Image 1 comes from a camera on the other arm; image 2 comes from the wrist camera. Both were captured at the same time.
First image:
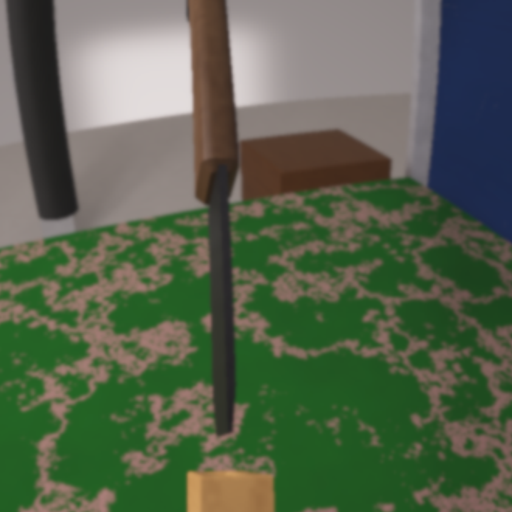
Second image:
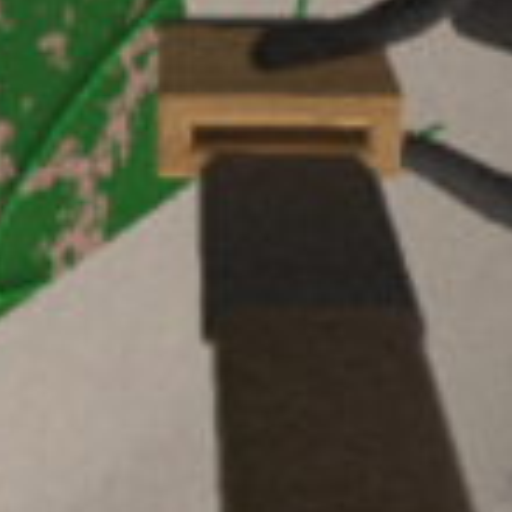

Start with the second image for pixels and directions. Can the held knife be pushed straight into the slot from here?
Yes. It's lined up and straight, so guide it straight in.
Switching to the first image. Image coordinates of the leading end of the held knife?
(223, 435)
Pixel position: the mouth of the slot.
(224, 473)
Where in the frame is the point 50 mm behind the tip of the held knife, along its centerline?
(216, 190)
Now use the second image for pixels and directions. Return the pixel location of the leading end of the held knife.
(283, 156)
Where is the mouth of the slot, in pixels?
(280, 136)
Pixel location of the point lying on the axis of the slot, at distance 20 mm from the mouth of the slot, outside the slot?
(290, 193)
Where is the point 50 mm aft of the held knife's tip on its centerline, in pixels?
(314, 335)
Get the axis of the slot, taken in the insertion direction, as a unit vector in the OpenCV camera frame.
[-0.03, -0.34, 0.94]
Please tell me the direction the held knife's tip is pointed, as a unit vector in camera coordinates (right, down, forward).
[-0.03, -0.34, 0.94]
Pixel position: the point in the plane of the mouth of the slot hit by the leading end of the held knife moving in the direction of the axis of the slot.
(280, 136)
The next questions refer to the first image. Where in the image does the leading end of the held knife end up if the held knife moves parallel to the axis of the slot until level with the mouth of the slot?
(224, 473)
